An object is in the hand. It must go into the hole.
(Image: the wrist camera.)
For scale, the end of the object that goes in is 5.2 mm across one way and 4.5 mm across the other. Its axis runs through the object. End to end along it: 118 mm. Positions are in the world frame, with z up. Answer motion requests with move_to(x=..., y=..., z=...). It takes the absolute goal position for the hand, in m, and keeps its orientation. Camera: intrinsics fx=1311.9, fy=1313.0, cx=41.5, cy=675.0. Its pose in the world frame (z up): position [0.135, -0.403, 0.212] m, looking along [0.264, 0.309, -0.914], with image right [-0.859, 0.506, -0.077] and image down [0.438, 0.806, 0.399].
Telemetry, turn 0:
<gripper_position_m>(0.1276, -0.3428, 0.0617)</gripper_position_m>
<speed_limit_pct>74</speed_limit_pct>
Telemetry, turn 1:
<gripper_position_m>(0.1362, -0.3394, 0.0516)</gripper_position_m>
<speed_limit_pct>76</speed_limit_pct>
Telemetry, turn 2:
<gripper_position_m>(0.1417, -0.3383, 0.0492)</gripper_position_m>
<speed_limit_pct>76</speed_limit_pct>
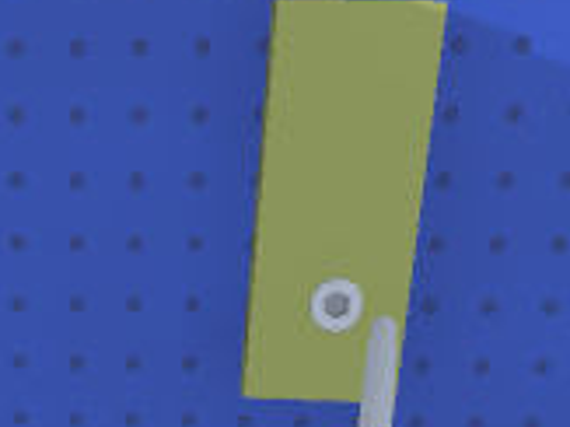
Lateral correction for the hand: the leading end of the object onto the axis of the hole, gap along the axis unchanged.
move_to(x=0.1457, y=-0.3396, z=0.0492)
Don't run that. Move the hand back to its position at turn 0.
move_to(x=0.1276, y=-0.3428, z=0.0617)
